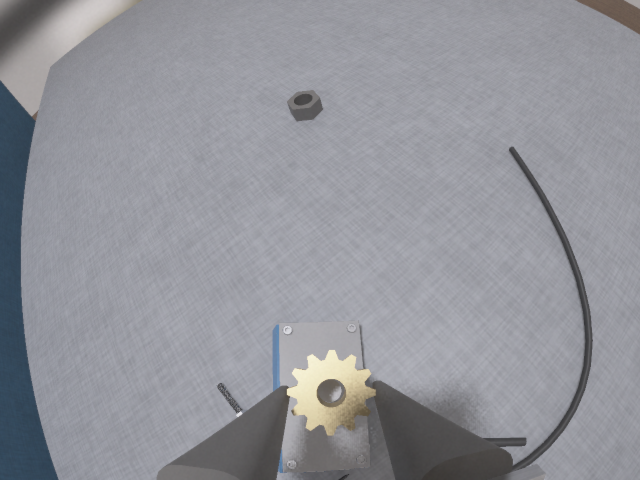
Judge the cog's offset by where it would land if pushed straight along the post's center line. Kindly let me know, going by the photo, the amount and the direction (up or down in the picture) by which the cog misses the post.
Down, 0.8 mm
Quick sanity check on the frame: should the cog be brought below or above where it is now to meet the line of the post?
Above
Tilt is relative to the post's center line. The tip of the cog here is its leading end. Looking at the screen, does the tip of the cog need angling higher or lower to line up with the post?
Lower
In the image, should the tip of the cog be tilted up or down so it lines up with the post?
down
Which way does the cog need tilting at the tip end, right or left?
Left
